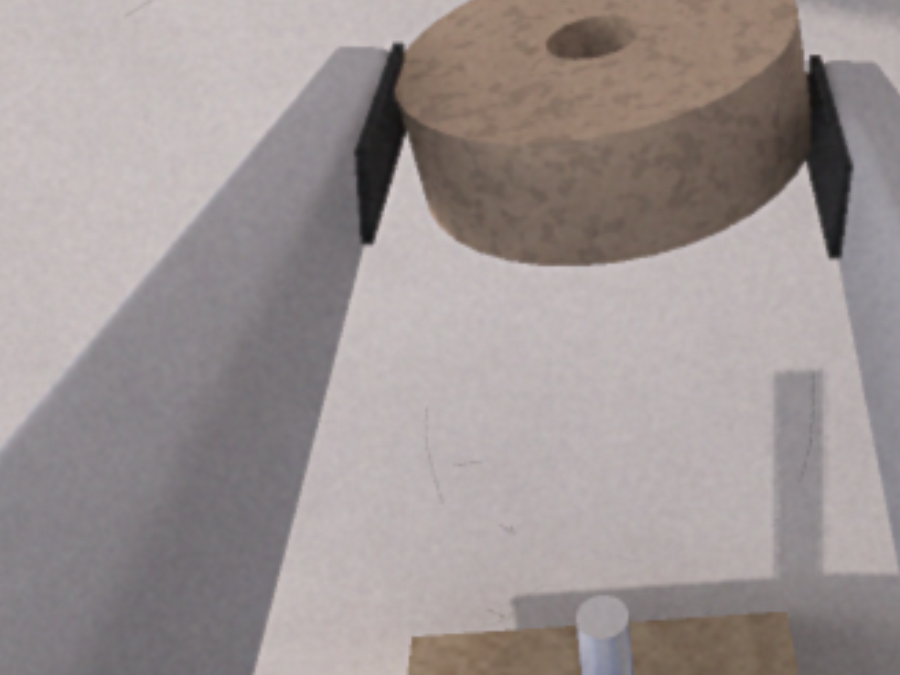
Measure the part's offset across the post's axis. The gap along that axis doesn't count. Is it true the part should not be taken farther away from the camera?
Yes
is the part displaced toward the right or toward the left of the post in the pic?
toward the right
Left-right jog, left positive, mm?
6.2 mm
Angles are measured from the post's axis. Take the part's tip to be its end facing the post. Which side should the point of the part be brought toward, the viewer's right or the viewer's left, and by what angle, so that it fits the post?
The viewer's left, 7°
